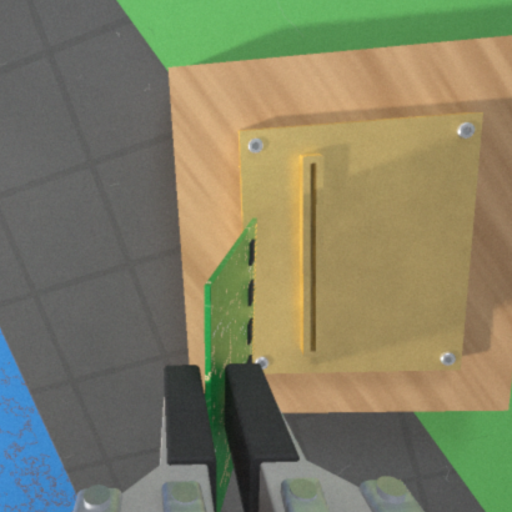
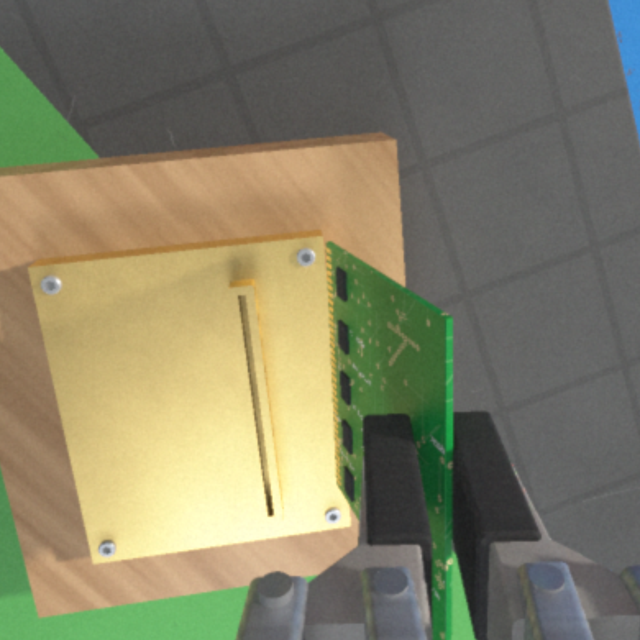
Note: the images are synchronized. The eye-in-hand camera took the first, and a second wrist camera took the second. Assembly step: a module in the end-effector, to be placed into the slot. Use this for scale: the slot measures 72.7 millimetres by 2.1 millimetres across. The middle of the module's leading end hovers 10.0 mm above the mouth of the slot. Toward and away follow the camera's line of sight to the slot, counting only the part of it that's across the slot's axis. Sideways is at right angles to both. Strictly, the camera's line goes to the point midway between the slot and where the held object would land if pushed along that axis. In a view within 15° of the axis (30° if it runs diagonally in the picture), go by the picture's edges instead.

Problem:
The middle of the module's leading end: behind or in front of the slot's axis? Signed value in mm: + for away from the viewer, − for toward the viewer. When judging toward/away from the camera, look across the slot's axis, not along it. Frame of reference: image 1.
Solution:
6.6

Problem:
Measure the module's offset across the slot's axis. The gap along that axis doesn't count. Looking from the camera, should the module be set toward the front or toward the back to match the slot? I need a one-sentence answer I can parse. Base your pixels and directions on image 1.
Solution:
It should be set toward the front.

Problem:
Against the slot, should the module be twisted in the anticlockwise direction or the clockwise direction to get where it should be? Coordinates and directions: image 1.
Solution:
anticlockwise

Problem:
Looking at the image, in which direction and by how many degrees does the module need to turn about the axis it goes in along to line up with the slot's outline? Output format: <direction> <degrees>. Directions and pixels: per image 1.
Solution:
counterclockwise 3
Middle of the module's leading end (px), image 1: (252, 314)
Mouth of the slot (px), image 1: (313, 262)
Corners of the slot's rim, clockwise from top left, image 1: (310, 166), (316, 165), (315, 348), (310, 349)
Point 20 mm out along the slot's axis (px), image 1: (326, 281)
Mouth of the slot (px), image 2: (257, 411)
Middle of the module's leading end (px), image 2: (333, 368)
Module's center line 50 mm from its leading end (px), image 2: (415, 463)
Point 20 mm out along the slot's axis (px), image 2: (254, 449)
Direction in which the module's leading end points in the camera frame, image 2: [-0.36, -0.20, 0.91]
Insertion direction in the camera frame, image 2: [-0.11, -0.24, 0.96]
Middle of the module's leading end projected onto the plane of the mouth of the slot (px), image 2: (330, 353)
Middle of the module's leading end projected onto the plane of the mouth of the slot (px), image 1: (250, 303)
